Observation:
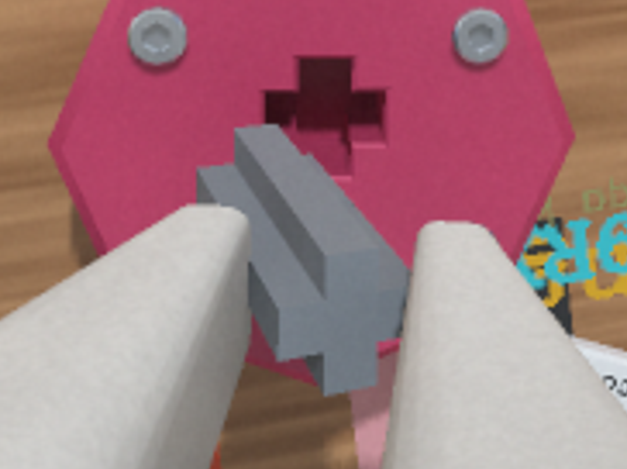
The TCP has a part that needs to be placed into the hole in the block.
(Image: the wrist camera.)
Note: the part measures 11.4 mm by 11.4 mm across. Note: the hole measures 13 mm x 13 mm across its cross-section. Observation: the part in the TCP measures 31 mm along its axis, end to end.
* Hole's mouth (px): (324, 119)
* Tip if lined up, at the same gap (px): (326, 148)
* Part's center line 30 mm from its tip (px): (349, 318)

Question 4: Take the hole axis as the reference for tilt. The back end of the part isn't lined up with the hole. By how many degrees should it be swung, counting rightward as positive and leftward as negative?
-16°

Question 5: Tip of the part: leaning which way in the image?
Left
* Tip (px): (254, 181)

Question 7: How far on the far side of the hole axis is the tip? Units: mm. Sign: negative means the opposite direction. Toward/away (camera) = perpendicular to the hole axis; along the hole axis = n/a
3.3

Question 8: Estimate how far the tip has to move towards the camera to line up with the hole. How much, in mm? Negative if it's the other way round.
3.3

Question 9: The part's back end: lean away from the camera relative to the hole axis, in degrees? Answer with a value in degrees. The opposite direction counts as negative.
1

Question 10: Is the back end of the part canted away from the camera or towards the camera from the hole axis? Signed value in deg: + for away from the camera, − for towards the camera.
1
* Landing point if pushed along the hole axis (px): (258, 149)
